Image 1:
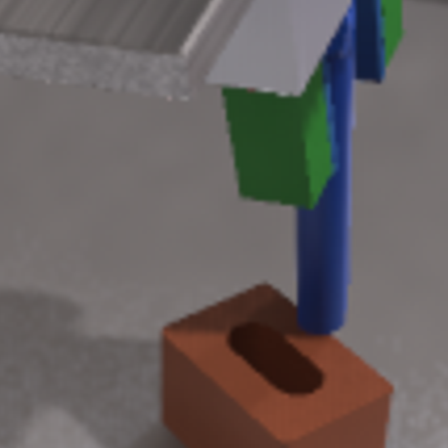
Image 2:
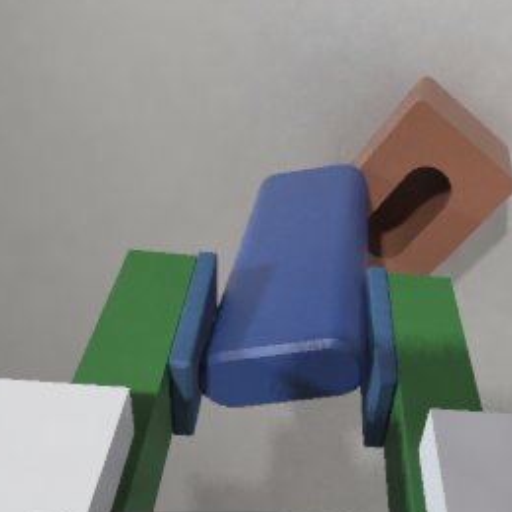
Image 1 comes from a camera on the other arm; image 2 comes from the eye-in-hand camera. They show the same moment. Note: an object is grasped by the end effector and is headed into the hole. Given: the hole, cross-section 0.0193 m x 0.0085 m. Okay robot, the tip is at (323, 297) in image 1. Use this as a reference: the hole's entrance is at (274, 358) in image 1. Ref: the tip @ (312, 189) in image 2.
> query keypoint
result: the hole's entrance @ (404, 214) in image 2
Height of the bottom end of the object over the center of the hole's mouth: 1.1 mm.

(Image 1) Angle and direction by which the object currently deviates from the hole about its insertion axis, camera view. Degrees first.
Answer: 42° clockwise
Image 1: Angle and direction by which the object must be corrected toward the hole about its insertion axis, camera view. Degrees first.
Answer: 42° counterclockwise
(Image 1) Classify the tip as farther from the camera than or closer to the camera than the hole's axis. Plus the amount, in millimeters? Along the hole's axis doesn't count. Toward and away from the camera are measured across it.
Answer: Farther, 14.6 mm
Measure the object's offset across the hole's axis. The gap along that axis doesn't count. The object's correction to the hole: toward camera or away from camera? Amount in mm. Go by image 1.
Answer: Toward camera, 14.6 mm.
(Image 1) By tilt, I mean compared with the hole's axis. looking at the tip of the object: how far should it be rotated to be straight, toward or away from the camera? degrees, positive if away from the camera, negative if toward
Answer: -6°
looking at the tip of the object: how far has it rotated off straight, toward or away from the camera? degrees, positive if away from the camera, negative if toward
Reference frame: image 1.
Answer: +6°
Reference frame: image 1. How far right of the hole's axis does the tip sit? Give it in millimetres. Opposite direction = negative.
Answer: 6.8
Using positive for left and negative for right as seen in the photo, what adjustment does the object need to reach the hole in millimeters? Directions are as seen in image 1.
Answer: +6.8 mm
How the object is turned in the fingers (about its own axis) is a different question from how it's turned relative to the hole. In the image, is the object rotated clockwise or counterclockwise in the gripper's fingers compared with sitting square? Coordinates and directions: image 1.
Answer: counterclockwise
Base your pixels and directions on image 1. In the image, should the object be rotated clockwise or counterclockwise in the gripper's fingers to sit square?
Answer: clockwise
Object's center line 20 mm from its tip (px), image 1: (323, 199)
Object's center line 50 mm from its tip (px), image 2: (281, 370)
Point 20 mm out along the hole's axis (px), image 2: (395, 265)
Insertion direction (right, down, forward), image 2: [0.13, -0.52, 0.84]
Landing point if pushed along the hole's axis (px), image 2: (314, 187)
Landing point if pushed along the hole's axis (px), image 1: (322, 303)
